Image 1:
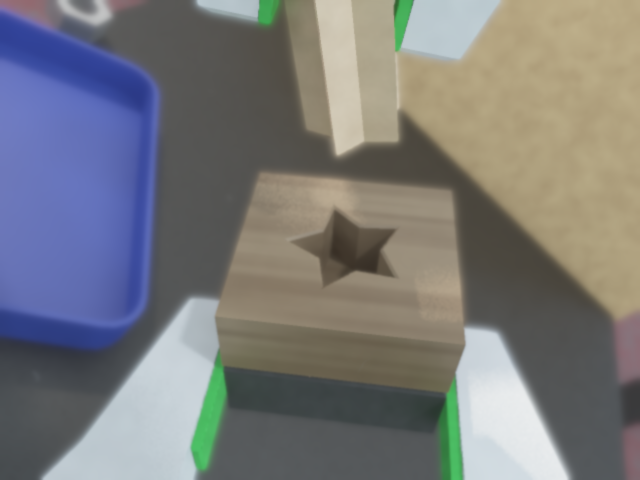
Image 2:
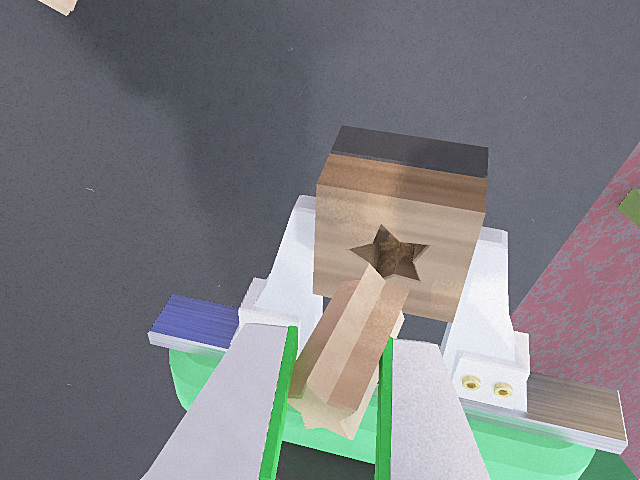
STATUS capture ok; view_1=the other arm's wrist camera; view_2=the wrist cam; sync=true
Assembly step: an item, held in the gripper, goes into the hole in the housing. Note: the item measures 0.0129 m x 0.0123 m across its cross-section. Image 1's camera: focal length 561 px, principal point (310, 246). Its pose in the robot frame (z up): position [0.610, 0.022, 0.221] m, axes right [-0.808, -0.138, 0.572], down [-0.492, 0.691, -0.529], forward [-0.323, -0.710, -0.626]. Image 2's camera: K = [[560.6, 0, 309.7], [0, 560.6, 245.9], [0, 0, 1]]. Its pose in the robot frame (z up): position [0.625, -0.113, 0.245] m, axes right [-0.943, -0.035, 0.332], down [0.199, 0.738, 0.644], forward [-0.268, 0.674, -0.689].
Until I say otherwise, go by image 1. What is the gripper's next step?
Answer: Swing the item's rear end 10 deg right, pivoting on its tip. Move the item 5.9 mm to the near side. Then guide it straight in.
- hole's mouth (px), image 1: (347, 245)
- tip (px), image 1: (357, 129)
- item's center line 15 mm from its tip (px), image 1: (345, 15)
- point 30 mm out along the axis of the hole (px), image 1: (366, 42)
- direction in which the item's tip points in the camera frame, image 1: [0.14, 0.72, 0.68]
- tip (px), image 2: (378, 292)
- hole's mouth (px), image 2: (389, 258)
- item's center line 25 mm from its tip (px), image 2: (321, 406)
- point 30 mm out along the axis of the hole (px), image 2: (361, 379)
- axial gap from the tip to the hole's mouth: 15.6 mm
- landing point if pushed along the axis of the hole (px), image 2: (391, 235)
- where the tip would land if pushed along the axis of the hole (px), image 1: (348, 218)
